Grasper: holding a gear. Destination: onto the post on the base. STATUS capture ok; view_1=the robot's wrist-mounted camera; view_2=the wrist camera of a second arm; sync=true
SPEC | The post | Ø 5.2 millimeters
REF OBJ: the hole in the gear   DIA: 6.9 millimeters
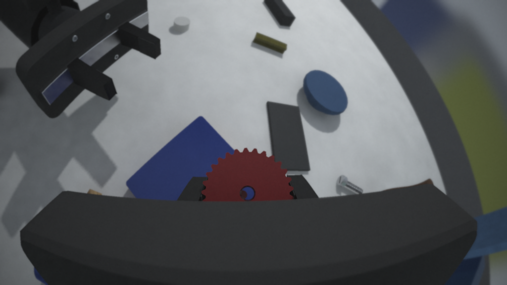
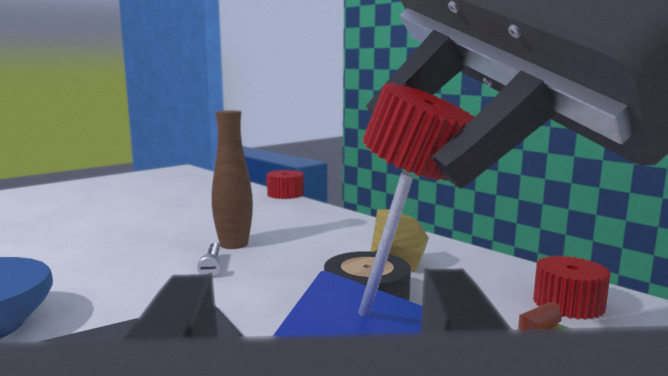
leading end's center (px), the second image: (408,156)
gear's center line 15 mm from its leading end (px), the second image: (423,123)

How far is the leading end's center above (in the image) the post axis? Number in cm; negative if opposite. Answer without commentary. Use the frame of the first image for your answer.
+0.07
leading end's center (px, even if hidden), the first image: (247,193)
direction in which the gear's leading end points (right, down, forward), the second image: [-0.33, 0.86, 0.38]
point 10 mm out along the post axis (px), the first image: (244,194)
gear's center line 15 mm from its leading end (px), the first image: (247,193)
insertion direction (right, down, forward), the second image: [-0.25, 0.92, 0.29]
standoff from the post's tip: 0.72 cm
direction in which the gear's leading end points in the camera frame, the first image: [-0.03, 0.23, 0.97]
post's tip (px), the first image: (242,194)
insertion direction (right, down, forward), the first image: [-0.16, 0.25, 0.96]
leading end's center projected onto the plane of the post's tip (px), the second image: (403,172)
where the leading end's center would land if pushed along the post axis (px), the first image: (245,193)
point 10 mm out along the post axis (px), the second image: (414,151)
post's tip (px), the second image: (407,174)
